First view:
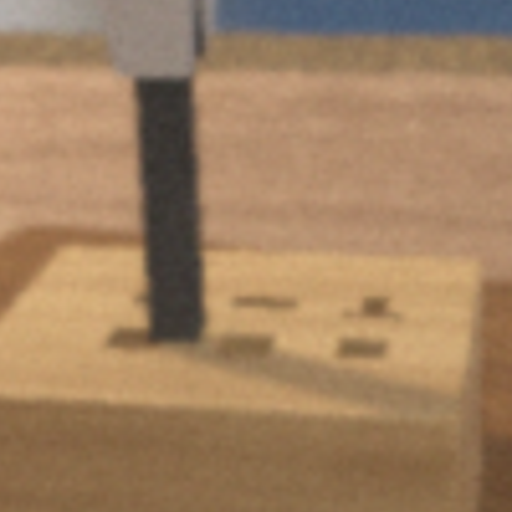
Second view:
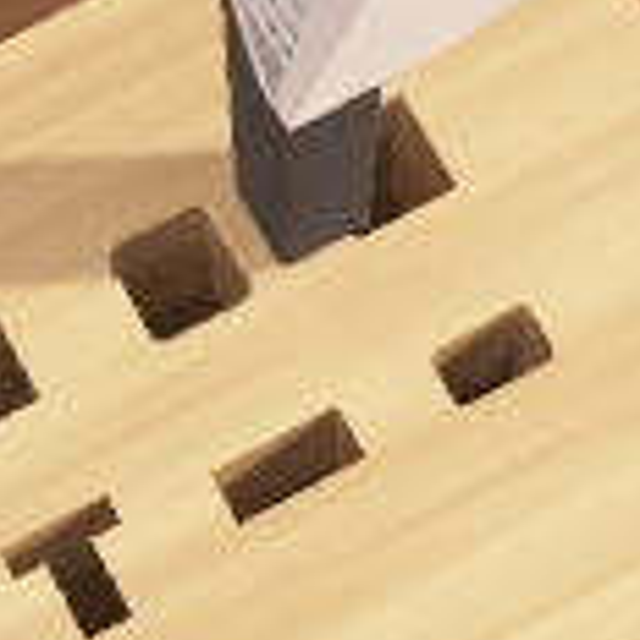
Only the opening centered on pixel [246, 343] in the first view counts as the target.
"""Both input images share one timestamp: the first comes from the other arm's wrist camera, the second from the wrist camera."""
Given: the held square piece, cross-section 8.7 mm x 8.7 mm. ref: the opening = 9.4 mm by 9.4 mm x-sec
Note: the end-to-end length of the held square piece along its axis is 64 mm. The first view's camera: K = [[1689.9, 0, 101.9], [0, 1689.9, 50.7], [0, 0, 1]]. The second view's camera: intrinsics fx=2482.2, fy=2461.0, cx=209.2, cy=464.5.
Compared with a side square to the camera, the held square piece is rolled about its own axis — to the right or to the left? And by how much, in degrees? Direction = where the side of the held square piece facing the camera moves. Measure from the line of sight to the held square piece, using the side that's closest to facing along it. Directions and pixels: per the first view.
Unclear from this view: probably between 34 deg left and 13 deg right. A closer look or another angle would help.

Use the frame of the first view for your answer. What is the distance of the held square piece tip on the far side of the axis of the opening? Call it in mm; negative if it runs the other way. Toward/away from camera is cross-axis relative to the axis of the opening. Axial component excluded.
2.6

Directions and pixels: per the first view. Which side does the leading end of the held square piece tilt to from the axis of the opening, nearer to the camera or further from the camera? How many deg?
0 deg

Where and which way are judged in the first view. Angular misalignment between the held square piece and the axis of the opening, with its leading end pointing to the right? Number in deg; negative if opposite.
0
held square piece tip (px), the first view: (177, 333)
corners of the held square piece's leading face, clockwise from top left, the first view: (158, 323), (208, 325), (197, 344), (147, 342)
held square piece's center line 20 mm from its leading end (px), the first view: (171, 221)
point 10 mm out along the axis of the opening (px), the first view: (244, 287)
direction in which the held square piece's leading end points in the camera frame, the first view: [0.06, 0.98, 0.21]
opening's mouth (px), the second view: (178, 272)
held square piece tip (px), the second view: (302, 203)
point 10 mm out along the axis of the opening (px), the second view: (172, 237)
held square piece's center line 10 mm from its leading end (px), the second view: (302, 164)
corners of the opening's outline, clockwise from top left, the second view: (102, 251), (201, 200), (254, 293), (155, 345)
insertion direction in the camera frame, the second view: [0.04, 0.21, 0.98]
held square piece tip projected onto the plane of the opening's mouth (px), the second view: (302, 208)
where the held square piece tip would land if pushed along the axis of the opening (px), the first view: (178, 340)
